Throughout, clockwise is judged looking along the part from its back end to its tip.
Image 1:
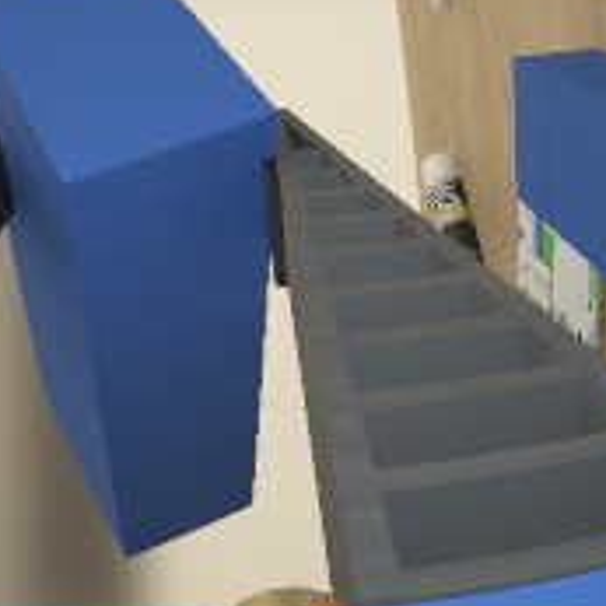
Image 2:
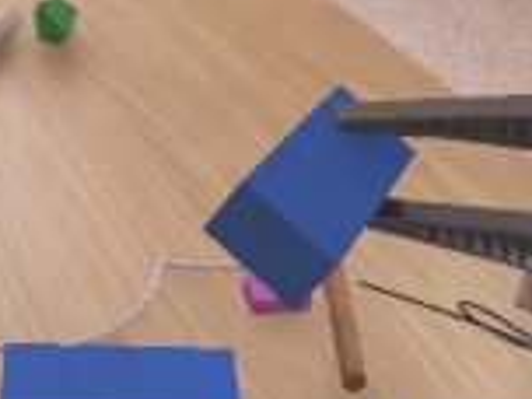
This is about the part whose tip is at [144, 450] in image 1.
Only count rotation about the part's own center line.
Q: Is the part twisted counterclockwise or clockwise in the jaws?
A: Counterclockwise
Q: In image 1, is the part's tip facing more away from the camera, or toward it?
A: Away
